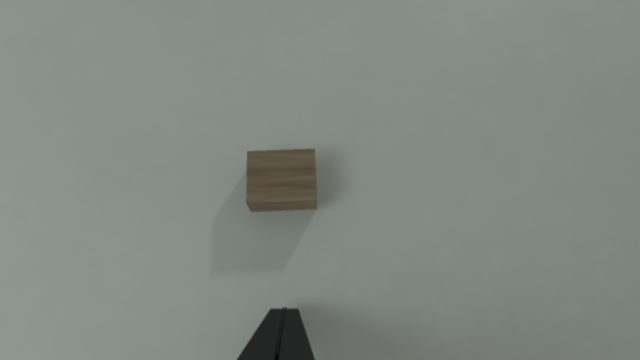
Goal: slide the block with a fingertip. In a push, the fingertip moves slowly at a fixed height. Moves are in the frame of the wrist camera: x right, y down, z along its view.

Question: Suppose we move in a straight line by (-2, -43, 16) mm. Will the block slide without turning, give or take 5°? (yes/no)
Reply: yes

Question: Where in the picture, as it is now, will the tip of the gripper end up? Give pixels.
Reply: (282, 200)
